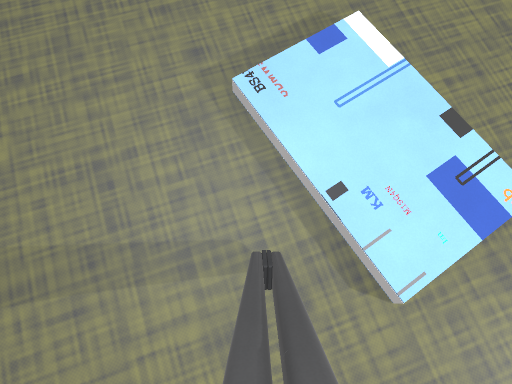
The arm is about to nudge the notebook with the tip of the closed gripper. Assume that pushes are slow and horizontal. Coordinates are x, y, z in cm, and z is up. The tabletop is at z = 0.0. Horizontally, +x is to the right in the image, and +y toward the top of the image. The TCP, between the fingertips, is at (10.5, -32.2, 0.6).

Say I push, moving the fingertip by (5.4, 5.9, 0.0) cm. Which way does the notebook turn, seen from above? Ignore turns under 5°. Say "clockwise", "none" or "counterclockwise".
none

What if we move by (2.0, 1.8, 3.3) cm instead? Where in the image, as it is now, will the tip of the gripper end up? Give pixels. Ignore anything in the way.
(323, 203)
